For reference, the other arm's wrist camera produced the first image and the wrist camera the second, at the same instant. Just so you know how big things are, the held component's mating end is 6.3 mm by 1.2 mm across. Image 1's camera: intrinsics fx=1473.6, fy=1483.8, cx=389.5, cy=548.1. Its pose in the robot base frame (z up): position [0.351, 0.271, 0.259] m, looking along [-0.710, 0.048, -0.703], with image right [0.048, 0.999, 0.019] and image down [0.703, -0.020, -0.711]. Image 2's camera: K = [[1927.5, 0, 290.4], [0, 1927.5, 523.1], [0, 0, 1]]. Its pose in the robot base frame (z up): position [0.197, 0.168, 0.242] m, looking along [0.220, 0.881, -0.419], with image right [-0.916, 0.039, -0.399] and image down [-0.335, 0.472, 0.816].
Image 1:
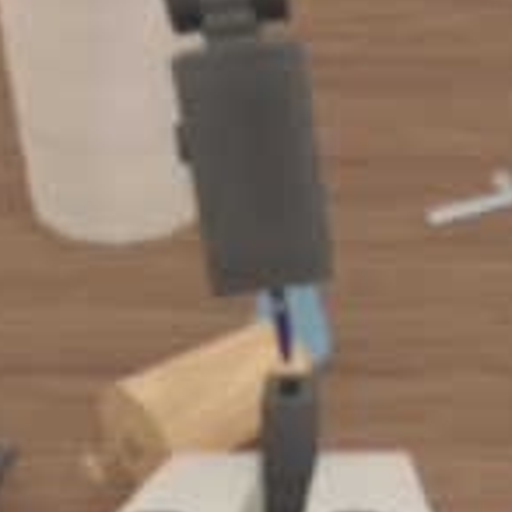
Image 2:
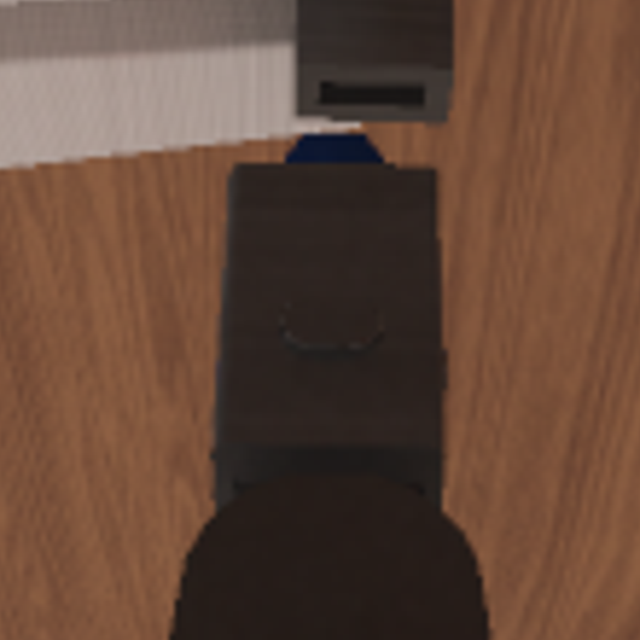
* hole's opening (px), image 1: x=289, y=386
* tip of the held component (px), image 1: x=287, y=358
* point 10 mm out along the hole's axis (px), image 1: x=286, y=290
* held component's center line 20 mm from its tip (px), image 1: x=255, y=155
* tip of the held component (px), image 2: x=334, y=138
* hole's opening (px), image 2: x=372, y=94
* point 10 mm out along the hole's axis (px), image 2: x=371, y=215
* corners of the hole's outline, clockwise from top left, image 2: x=319, y=82, x=426, y=85, x=424, y=106, x=318, y=103
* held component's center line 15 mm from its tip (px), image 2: x=331, y=309
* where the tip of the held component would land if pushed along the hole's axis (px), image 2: x=335, y=94
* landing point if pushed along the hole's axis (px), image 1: x=288, y=393
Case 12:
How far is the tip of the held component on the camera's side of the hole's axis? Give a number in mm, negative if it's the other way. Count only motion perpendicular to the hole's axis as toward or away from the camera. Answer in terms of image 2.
0
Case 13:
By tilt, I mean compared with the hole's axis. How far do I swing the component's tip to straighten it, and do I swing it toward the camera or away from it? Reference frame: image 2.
8°, toward the camera
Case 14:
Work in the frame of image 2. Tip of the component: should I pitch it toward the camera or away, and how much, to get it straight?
Toward, 8°
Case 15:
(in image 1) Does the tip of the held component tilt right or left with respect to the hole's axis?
right
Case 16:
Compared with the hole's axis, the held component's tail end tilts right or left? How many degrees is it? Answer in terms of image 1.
7 deg left
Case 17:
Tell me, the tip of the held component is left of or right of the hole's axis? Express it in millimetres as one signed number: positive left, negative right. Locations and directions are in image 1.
0
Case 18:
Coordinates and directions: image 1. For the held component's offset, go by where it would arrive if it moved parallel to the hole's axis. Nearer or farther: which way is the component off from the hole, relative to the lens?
Nearer
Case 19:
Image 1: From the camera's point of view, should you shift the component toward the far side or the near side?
The far side
